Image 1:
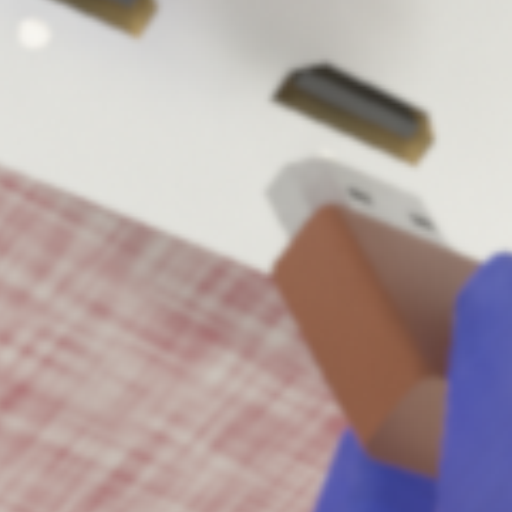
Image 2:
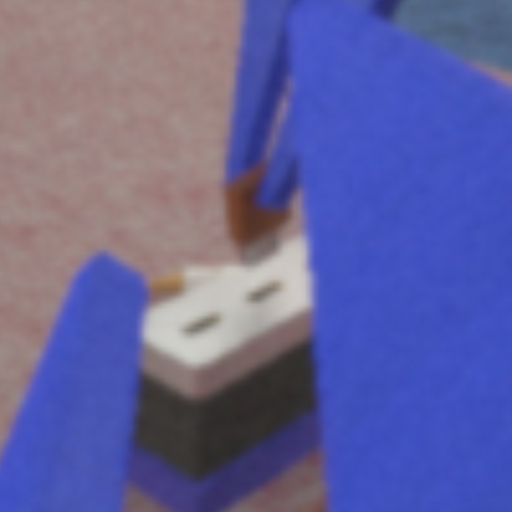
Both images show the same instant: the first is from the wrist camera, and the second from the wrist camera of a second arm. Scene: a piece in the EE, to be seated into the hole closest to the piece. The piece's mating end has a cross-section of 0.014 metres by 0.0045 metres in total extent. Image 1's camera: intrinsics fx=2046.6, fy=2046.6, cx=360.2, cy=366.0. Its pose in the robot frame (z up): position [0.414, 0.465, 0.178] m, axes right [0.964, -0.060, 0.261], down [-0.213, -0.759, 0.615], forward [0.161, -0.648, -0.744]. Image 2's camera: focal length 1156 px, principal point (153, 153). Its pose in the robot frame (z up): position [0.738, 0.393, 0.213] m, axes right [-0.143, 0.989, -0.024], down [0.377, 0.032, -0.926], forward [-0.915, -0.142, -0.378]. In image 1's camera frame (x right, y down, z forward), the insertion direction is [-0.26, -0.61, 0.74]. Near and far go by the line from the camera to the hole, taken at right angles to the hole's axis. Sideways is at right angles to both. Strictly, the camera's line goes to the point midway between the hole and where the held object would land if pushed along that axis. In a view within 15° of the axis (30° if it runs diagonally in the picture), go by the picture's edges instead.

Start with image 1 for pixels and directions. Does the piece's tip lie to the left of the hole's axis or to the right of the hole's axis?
Left
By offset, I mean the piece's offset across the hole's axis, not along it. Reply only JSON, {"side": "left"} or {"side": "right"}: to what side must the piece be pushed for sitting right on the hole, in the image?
{"side": "right"}
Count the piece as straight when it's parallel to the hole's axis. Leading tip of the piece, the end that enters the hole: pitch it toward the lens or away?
Away
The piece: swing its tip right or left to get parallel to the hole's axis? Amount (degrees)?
Right, 3.5°
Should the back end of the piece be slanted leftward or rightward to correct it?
It should be slanted leftward.
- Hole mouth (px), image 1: (360, 111)
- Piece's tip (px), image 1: (352, 196)
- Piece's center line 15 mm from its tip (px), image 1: (429, 329)
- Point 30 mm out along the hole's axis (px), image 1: (480, 349)
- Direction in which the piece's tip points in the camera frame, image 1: [-0.35, -0.66, 0.67]
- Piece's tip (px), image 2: (263, 257)
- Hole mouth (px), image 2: (265, 291)
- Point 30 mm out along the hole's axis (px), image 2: (266, 196)
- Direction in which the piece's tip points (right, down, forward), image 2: [0.13, 0.89, 0.45]
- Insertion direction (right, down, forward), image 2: [0.02, 0.93, 0.38]
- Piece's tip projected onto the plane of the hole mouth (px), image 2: (262, 286)
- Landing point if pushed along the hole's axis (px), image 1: (320, 129)
